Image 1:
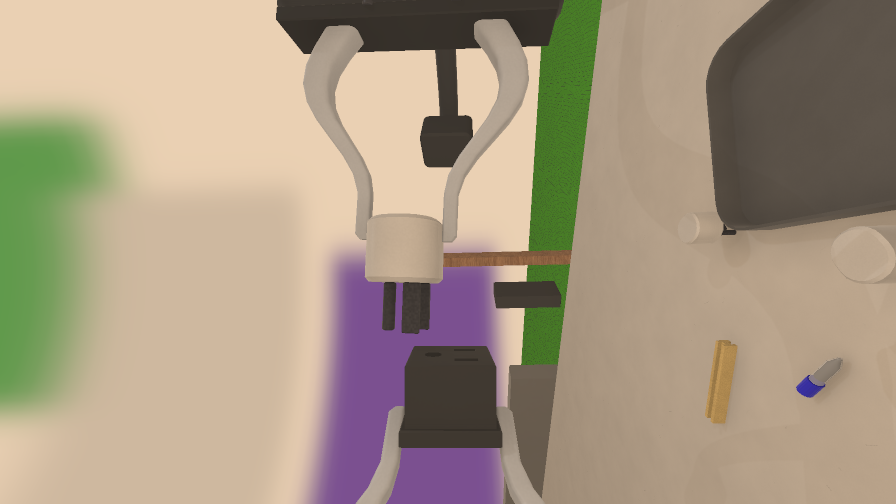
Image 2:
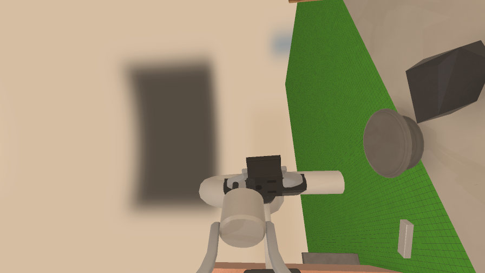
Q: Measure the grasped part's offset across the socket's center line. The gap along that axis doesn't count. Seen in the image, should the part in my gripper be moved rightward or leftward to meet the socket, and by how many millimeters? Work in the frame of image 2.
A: Rightward, 18 mm
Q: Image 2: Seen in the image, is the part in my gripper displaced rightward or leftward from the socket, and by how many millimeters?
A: Leftward, 18 mm
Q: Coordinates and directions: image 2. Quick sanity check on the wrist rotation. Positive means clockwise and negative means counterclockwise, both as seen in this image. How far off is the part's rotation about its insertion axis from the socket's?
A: 12.5°
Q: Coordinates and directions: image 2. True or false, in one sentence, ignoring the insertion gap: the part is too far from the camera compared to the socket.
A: False, it is not too far from the camera.
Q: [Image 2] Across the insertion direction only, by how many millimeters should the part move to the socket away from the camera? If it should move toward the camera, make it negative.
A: +11 mm
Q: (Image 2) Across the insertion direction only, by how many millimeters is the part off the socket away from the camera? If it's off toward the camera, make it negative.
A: -11 mm
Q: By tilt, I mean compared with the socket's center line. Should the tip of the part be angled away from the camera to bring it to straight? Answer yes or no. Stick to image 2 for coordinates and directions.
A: no
